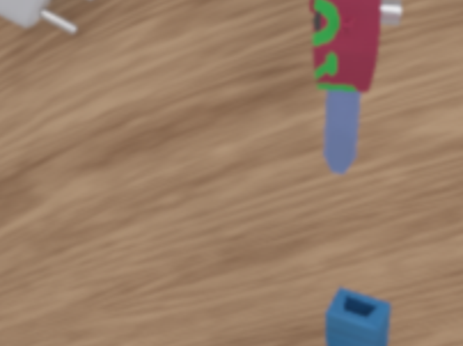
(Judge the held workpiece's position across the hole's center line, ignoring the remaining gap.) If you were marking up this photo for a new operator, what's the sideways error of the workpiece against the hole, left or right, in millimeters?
Left, 2.9 mm
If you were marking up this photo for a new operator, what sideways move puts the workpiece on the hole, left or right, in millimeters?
Right, 2.9 mm
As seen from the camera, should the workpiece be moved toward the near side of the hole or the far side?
near
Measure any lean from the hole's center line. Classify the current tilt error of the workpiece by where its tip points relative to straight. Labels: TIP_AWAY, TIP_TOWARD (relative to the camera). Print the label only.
TIP_TOWARD
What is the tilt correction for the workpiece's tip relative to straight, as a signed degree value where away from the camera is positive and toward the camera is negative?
+7.8°
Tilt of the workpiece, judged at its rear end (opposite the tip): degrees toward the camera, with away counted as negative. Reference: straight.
-7.8°
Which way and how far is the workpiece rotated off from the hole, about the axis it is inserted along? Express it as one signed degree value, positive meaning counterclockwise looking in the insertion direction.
+19.1°
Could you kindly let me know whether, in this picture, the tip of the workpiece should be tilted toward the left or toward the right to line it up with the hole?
The tip should be tilted toward the right.
